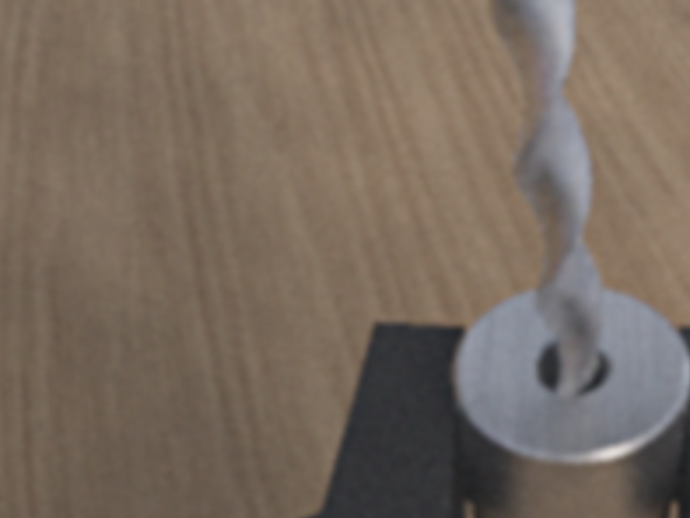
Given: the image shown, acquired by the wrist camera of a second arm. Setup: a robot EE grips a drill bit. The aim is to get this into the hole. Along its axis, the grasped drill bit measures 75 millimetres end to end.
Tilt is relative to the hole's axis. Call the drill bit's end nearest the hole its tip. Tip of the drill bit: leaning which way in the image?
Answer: Right
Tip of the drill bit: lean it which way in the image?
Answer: Left
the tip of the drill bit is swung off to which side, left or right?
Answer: right
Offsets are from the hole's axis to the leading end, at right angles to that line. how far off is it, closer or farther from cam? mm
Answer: closer, 1.3 mm
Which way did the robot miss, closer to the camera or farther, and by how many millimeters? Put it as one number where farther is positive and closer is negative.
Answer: -1.3 mm
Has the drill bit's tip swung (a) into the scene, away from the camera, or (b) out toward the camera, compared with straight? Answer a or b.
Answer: b
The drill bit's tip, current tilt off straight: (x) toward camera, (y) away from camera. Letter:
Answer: x
